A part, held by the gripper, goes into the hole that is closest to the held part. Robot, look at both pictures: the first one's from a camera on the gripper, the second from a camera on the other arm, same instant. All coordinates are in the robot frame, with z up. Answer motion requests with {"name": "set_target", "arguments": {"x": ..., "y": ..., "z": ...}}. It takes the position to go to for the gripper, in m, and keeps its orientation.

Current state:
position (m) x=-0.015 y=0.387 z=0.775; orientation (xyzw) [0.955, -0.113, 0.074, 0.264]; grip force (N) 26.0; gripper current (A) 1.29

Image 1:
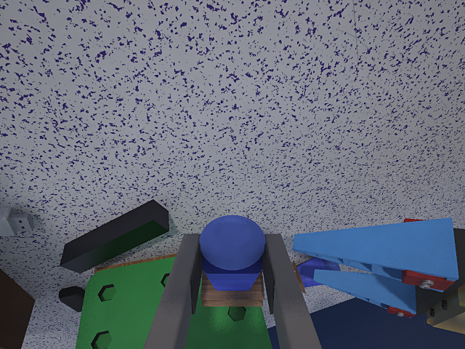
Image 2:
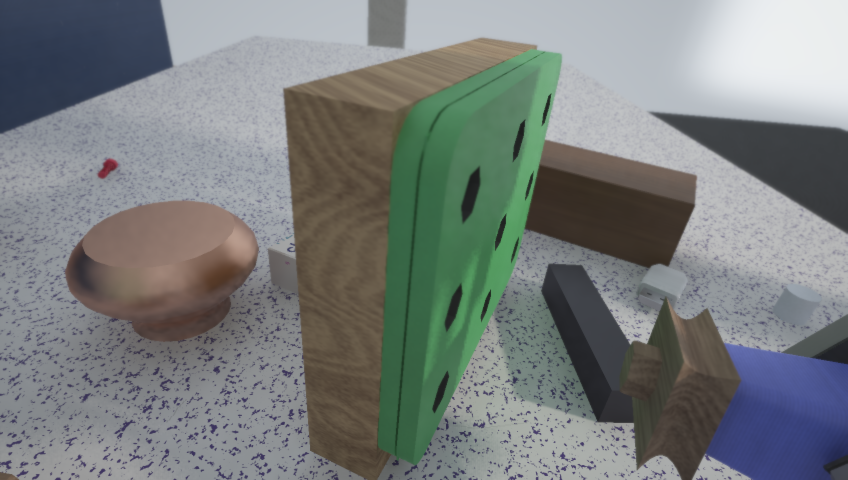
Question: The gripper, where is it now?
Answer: x=-0.015 y=0.387 z=0.775
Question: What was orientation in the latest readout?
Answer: [0.955, -0.113, 0.074, 0.264]
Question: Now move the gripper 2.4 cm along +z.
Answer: {"name": "set_target", "arguments": {"x": -0.015, "y": 0.387, "z": 0.799}}
